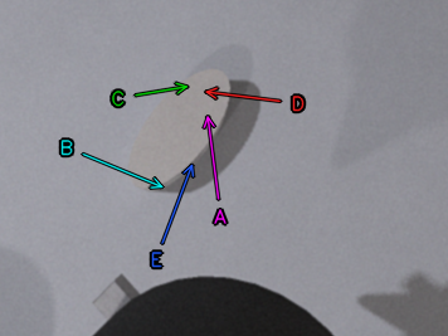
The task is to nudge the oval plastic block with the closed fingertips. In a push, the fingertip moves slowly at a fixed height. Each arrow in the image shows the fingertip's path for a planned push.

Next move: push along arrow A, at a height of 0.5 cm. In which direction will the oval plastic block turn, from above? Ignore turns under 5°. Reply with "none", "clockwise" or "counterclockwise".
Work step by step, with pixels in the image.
The push goes from (218, 199) to (207, 117).
In the image, it goes mostly up.
The center of mass is at (181, 130).
The push's line passes right of the center of mass.
Pushing up, right of the center of mass, turns it counterclockwise.
Answer: counterclockwise
